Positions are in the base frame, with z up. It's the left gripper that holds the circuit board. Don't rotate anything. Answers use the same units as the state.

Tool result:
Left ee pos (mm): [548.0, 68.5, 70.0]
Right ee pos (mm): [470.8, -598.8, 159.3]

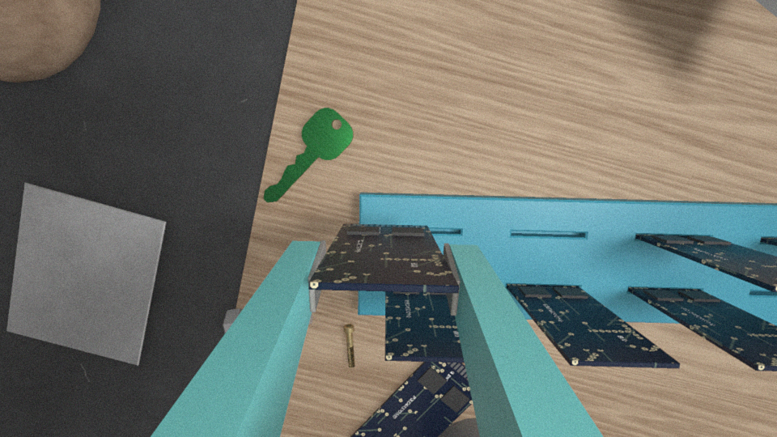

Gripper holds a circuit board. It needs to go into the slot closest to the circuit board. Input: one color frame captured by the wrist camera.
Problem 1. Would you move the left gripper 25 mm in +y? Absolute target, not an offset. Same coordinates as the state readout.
[548.0, 93.5, 70.0]
